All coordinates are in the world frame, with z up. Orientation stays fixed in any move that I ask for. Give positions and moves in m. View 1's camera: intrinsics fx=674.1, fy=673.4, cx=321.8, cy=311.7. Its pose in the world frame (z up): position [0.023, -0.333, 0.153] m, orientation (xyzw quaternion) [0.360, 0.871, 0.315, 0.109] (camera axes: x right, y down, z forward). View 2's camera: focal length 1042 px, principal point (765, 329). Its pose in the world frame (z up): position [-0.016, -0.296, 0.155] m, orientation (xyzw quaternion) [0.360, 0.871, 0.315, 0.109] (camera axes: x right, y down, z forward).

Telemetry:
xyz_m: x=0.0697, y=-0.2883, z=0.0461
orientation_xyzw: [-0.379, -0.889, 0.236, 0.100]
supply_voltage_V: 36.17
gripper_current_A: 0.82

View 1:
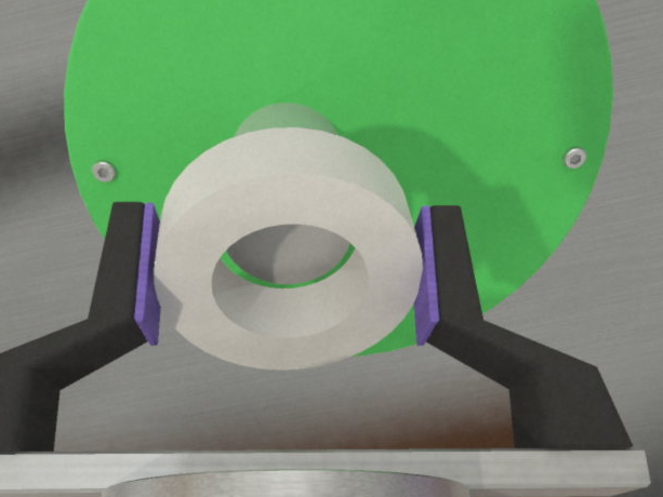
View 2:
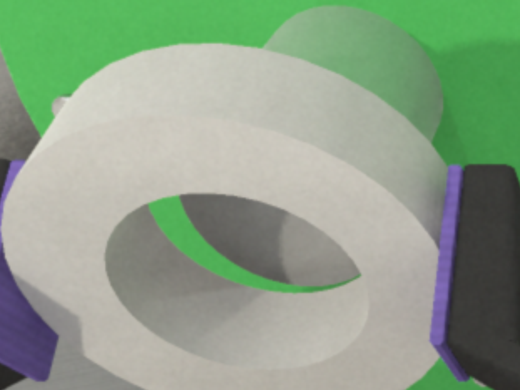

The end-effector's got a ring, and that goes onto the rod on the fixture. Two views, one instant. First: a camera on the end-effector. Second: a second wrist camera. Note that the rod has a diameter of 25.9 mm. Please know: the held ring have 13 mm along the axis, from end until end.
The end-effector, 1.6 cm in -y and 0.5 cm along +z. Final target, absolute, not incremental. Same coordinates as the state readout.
x=0.0697, y=-0.3043, z=0.0511

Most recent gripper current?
0.82 A

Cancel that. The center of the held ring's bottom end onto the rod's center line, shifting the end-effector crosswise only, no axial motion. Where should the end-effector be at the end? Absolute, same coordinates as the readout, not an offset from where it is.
x=0.0711, y=-0.2871, z=0.0461
